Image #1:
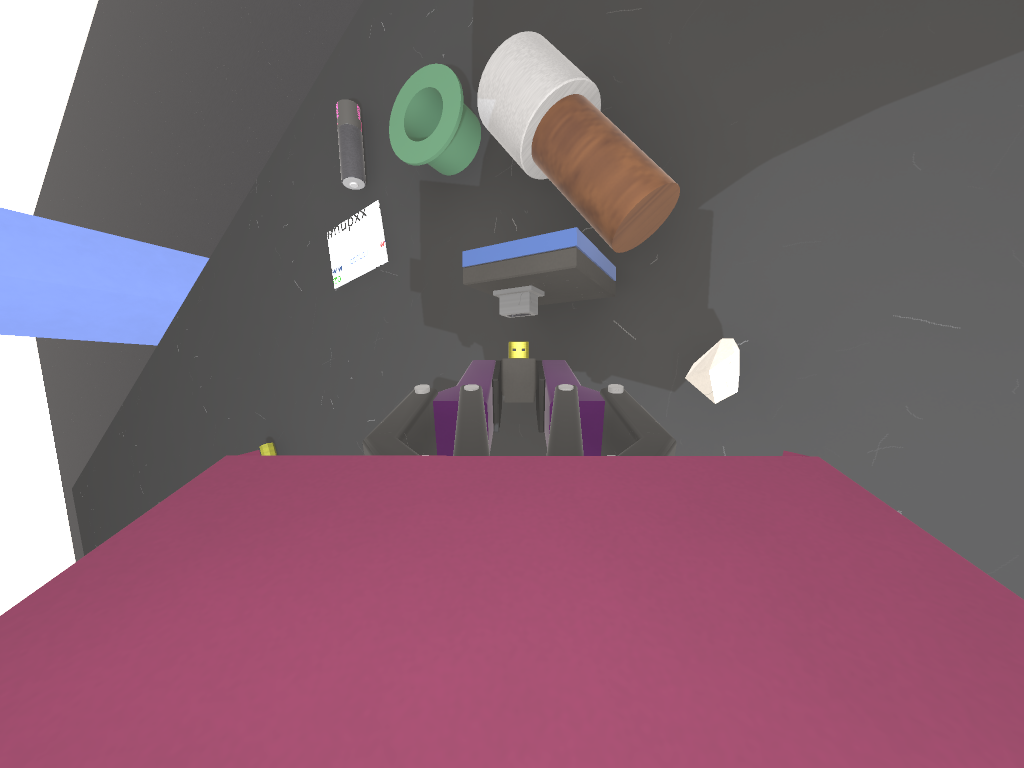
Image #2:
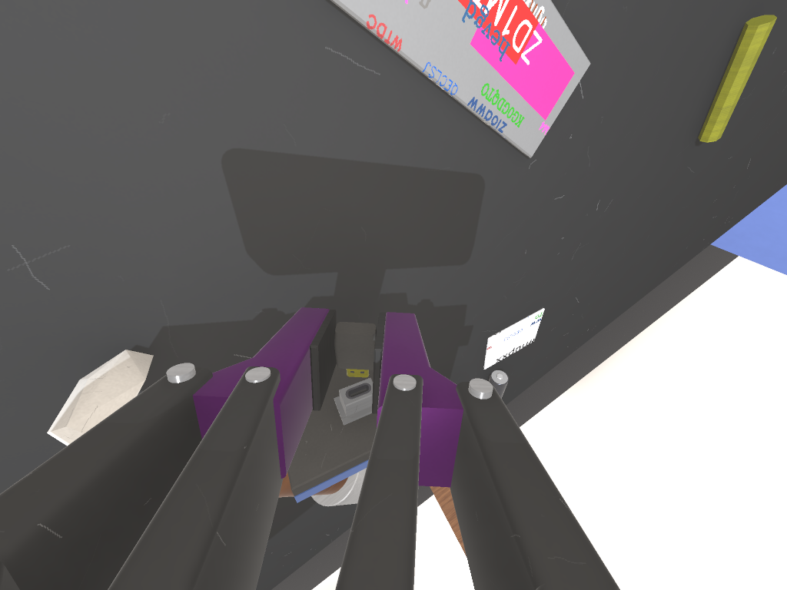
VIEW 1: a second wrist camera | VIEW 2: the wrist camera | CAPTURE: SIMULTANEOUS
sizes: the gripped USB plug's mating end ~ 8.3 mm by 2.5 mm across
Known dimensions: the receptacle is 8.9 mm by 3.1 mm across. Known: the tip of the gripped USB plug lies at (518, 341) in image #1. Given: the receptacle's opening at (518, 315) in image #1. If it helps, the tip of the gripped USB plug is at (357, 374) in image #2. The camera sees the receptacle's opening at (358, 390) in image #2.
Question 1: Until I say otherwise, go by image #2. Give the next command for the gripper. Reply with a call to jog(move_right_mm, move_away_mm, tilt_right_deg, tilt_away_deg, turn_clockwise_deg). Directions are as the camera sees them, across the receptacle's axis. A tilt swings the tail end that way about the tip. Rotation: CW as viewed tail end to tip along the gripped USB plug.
jog(-0.1, 0.2, 0, 0, -28)
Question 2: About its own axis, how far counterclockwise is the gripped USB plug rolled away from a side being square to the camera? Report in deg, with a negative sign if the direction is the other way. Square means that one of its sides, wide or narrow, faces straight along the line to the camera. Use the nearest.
-9
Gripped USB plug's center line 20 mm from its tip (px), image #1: (518, 390)
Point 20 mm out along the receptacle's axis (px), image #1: (519, 363)
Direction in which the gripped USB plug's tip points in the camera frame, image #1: [0.00, -1.00, 0.00]
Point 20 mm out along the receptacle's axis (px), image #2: (357, 358)
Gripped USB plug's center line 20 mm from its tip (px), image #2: (356, 338)
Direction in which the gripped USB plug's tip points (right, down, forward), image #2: [-0.05, 0.77, 0.64]
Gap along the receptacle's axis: 11.0 mm
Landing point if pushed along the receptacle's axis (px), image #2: (358, 391)
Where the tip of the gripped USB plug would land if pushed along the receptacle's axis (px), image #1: (518, 315)
